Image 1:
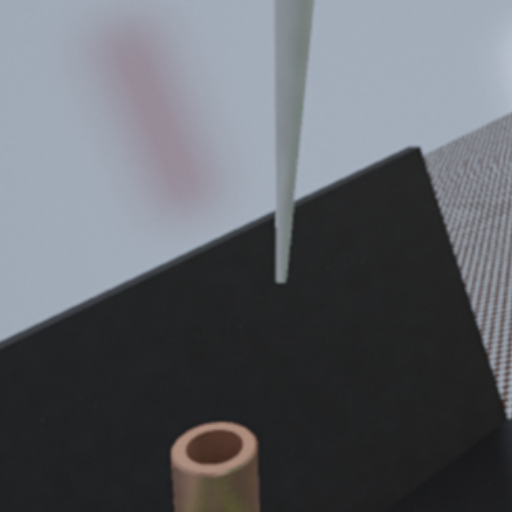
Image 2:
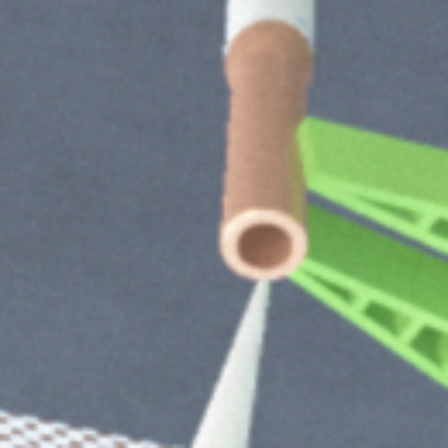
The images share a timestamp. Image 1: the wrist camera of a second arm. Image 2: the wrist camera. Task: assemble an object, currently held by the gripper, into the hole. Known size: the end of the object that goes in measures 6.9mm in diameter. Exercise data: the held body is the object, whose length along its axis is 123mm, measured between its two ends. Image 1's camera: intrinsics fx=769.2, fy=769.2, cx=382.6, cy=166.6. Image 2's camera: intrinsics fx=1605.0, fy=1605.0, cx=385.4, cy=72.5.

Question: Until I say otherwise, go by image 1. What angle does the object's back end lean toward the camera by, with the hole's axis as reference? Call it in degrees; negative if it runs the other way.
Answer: -9
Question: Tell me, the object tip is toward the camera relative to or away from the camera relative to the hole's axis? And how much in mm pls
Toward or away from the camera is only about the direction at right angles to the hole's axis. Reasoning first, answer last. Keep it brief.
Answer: Image 1: tip at (281, 281), hole at (214, 446)
Image 2: tip at (264, 281), hole at (264, 246)
Let g be the gap along the axis, d the offset away from image 1's camera, and s the offset to the right in image 1
s ≈ 11.4 mm
In image 1 it looks 23.6 mm out along the axis: 0.81 g + 0.58 d - 0.03 s = 23.6
In image 2 it looks 0.2 mm across the axis (right is positive): -0.91 d + 0.41 s = 0.2
Solving: g = 26.0 mm, d = 4.9 mm
Final answer: Away, 4.9 mm
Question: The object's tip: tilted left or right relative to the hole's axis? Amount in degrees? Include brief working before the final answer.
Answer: Tip at (281, 281)
30 mm back along its center line: (289, 93)
If it were straight, that would be at (277, 97)
The difference has a component of 13.8 px right
At about 6.6 px/mm, that's 13.8 / 6.6 = 2.1 mm
Its back end leans asin(2.1 / 30) = 4° that way, so its tip points left
Final answer: Left, 4°
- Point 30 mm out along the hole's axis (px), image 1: (206, 275)
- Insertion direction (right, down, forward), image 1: [-0.02, 0.96, 0.28]
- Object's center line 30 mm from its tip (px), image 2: (232, 401)
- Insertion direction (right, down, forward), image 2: [-0.05, -0.49, 0.87]
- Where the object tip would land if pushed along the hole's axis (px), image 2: (267, 180)
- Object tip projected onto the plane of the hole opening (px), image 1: (284, 421)
